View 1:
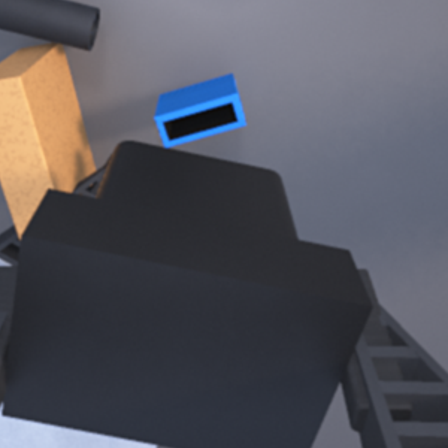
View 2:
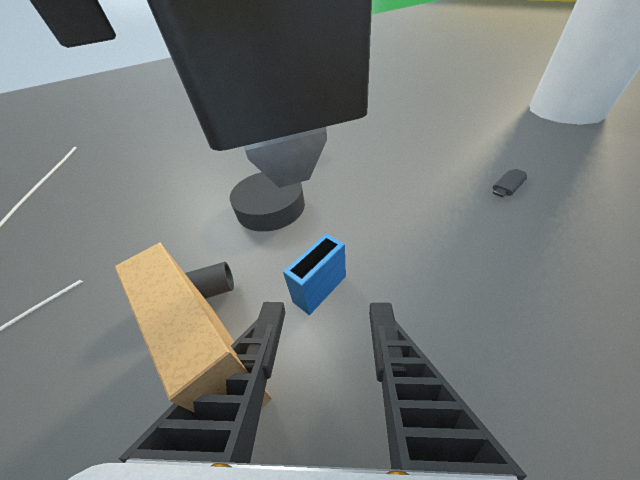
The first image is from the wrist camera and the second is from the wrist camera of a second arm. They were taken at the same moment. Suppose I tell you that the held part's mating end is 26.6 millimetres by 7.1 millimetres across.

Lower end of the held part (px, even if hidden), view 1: (187, 177)
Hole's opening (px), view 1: (200, 121)
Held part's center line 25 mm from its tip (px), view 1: (184, 221)
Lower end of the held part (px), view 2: (293, 181)
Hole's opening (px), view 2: (314, 257)
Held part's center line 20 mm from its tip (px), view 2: (283, 129)
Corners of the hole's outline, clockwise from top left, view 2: (289, 270), (326, 237), (338, 244), (301, 279)
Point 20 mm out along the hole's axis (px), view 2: (310, 229)
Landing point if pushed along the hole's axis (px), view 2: (308, 260)
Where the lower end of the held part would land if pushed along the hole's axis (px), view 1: (190, 122)
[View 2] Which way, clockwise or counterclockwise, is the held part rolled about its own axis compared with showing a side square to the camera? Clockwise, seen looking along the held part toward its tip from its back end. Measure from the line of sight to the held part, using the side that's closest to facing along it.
Counterclockwise
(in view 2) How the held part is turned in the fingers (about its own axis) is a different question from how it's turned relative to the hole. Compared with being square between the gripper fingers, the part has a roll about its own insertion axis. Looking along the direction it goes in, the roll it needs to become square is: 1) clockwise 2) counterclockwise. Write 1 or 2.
2
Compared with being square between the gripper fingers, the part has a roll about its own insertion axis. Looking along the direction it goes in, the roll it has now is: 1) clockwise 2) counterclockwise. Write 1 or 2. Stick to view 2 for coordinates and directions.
1
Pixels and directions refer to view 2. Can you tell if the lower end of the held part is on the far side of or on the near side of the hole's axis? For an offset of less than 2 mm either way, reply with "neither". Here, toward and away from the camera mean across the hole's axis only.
neither
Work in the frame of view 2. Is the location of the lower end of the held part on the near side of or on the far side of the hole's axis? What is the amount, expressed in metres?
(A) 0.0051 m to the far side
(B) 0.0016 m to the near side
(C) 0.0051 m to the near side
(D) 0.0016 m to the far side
B
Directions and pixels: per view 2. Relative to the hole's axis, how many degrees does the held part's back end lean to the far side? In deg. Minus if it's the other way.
-1
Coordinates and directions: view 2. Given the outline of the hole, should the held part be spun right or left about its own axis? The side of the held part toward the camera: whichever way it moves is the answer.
Right
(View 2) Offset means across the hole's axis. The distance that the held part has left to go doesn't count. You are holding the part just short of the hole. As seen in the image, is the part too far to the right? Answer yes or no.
No
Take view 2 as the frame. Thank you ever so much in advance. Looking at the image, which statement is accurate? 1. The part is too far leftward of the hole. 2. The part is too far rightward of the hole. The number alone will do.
1
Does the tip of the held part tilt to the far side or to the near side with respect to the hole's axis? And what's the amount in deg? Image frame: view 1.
Near side, 1°
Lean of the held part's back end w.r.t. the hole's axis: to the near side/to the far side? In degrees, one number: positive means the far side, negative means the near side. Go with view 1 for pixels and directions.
+1
